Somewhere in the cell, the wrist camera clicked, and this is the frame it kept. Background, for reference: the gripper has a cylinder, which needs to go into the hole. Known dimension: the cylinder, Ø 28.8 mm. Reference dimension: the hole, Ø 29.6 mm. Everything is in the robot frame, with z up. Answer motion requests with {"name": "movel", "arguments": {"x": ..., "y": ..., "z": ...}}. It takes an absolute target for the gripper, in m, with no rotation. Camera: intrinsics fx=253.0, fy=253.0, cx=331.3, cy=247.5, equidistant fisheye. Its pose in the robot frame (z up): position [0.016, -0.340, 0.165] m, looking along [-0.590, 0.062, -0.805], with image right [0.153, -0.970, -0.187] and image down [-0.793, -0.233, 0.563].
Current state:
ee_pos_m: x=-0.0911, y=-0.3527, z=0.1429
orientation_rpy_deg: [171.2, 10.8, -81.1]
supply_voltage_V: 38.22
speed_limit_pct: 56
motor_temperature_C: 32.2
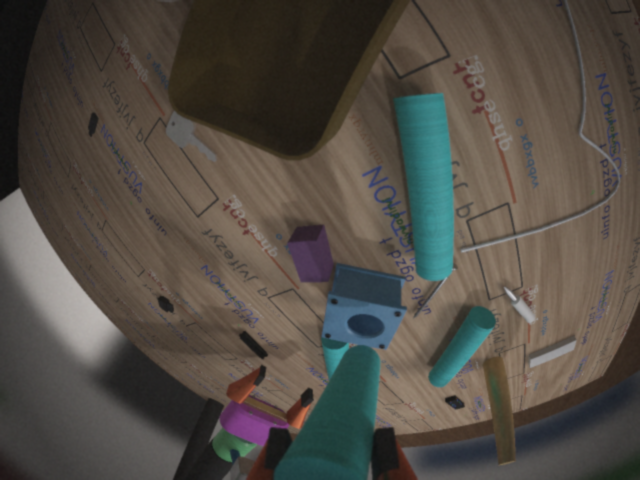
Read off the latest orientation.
[171.2, 10.8, -81.1]
